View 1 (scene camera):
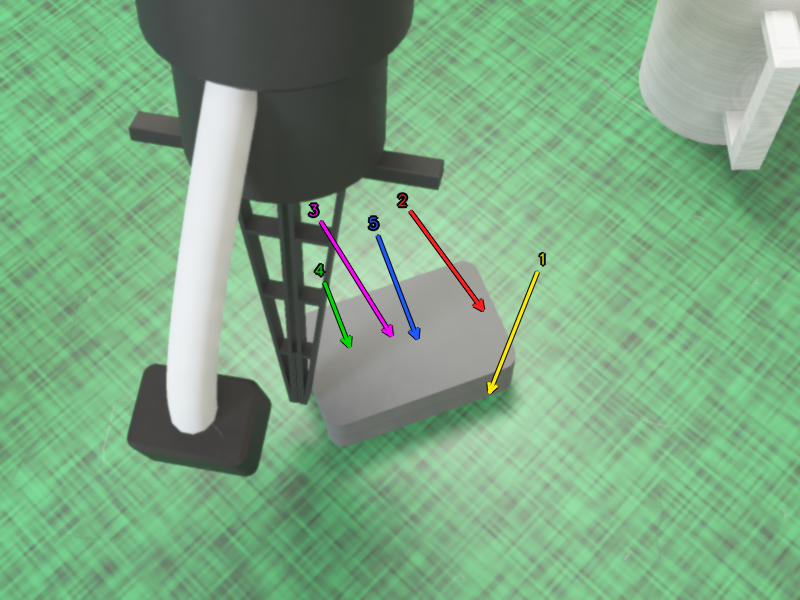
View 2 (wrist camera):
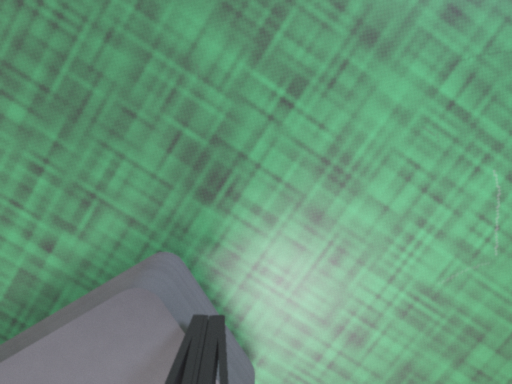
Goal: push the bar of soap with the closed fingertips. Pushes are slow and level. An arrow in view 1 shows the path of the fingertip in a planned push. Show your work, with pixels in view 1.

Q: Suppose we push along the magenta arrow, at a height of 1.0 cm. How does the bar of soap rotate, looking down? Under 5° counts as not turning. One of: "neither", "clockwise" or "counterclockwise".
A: Center of mass: (404, 352)
Path: (321, 222) to (391, 334)
The line of the push goes through the center of mass.
That leaves almost no lever to turn it.
Answer: neither
